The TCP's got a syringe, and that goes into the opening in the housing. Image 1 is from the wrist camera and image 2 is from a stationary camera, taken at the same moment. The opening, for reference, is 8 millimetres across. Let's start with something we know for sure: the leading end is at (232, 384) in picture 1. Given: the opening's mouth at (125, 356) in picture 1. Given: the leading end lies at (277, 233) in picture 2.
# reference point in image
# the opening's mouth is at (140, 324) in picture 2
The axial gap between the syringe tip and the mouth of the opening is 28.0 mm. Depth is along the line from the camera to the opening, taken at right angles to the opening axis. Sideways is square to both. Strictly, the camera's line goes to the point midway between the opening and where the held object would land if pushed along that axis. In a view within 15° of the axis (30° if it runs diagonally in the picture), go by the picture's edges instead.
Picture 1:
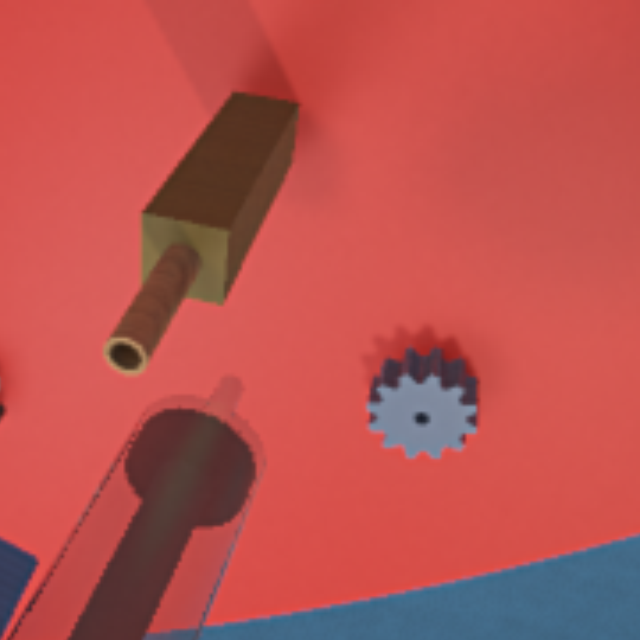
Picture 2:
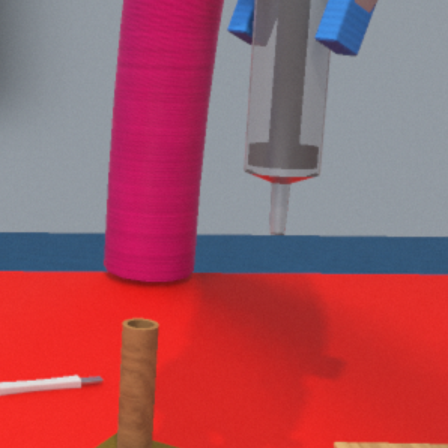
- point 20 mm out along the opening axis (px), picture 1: (91, 413)
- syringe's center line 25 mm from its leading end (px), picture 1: (186, 477)
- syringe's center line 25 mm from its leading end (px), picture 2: (283, 149)
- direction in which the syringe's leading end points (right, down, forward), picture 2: [-0.04, 0.98, 0.19]
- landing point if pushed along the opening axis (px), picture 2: (269, 323)
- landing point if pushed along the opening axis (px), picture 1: (268, 298)

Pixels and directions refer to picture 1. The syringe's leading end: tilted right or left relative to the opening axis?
right

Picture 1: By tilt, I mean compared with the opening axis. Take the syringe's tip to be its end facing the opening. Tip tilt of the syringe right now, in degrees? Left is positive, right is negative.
-3°

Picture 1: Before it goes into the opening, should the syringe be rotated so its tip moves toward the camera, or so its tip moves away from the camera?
It should be rotated so its tip moves toward the camera.

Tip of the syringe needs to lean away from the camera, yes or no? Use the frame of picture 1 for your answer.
No

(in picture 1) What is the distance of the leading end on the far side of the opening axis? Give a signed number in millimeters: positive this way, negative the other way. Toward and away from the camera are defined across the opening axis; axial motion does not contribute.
-33.1

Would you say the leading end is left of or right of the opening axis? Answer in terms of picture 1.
right

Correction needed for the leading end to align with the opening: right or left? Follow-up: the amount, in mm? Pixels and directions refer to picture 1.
21.5 mm left

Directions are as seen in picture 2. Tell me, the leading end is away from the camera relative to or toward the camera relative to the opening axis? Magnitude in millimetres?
9.8 mm away

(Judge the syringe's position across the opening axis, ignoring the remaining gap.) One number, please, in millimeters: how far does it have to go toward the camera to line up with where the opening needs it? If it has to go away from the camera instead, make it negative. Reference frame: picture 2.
+9.8 mm
